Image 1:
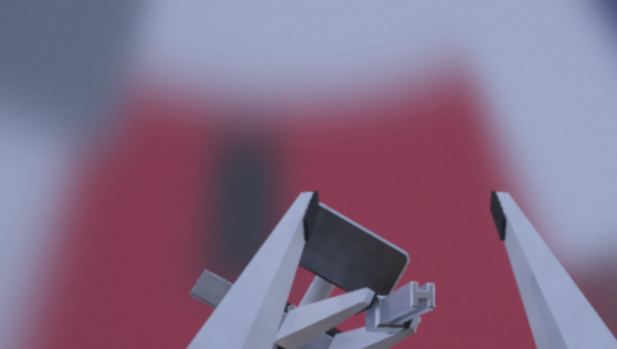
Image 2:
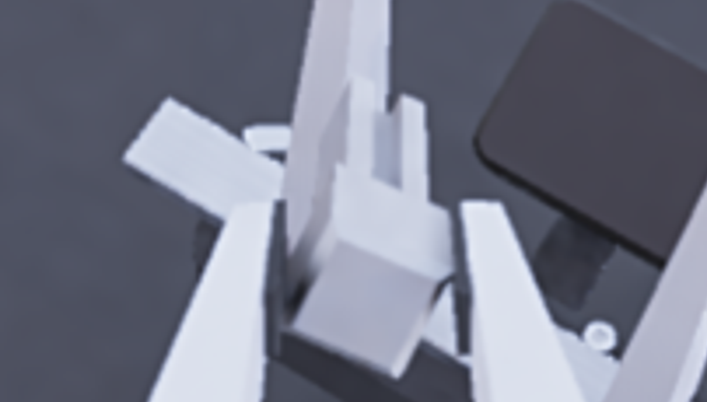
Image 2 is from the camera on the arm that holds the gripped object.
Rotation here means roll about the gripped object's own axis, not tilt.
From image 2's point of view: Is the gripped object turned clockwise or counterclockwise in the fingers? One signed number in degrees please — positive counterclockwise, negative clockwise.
-25
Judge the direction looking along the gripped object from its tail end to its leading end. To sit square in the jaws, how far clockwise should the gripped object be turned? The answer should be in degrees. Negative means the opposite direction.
-25
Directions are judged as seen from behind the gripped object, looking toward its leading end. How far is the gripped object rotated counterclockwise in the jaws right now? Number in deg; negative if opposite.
-25
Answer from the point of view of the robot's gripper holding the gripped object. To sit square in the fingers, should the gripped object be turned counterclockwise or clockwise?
counterclockwise
